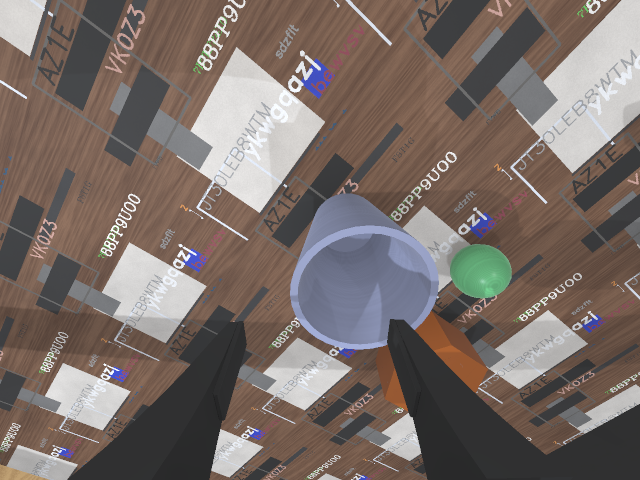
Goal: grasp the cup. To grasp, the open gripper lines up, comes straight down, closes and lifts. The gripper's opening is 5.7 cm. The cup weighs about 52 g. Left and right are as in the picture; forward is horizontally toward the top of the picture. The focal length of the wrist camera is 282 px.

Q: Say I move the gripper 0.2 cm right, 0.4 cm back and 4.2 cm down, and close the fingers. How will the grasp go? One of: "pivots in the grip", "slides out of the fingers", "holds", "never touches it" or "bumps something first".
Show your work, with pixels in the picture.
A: Open fingertips: (267, 282) and (373, 280)
Their height above the table: 6.3 cm
Way in: clear.
The fingers overlap it by 2.2 cm from their tips.
Width at the pads: 0.7 cm
Once gripped, the pads press on it about 5° from head-on.
Weight: about 52 g
Center of mass: (352, 250), 3.1 cm horizontally from the middle of where it's gripped
The pads can hold that.
Answer: holds

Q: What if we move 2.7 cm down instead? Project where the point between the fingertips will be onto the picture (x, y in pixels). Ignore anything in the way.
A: (316, 291)

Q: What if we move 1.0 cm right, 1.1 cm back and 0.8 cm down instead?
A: (339, 337)

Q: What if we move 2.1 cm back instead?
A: (317, 369)

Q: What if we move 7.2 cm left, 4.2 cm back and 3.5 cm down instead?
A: (190, 346)
